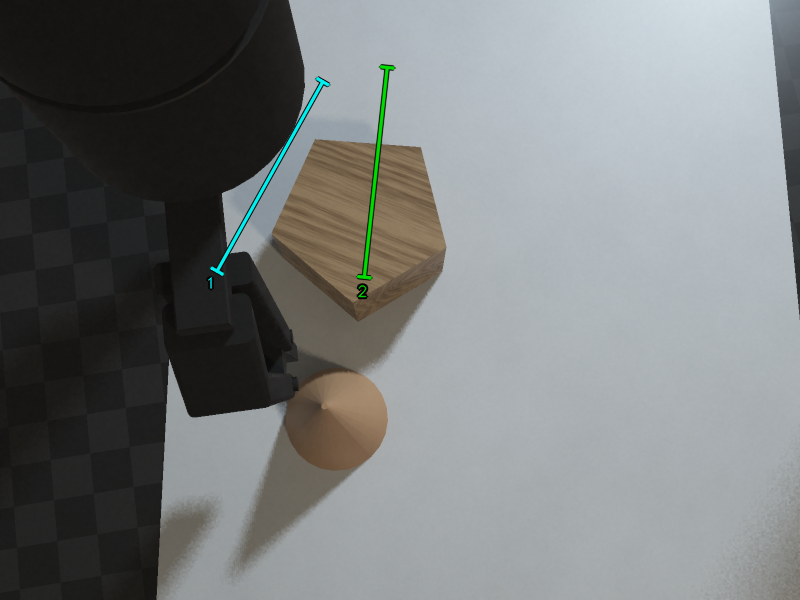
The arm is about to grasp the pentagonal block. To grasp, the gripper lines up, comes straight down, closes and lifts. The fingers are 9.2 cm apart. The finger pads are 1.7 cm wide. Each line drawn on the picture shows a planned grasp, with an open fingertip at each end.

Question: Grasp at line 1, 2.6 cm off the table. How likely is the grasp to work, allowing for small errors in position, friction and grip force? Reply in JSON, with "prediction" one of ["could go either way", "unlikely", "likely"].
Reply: {"prediction": "unlikely"}
